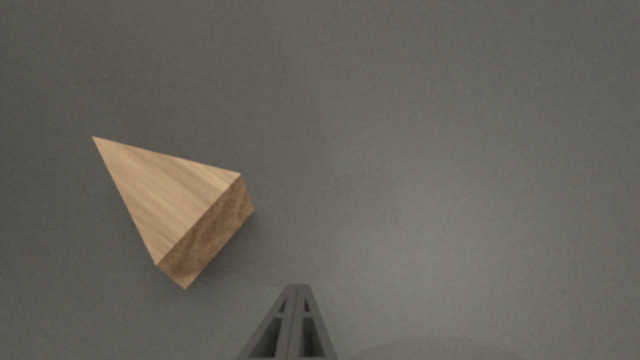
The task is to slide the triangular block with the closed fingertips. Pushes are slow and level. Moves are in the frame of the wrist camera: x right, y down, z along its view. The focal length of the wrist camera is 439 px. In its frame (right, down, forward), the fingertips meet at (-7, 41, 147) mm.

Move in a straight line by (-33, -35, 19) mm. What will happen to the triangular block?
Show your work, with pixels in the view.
The push goes from (299, 303) to (215, 196).
In the view, it goes mostly up.
The center of mass is at (175, 207).
The push's line passes right of the center of mass.
Pushing up, right of the center of mass, turns it counterclockwise.
Answer: It slides, and turns counterclockwise by about 25° (seen from above).
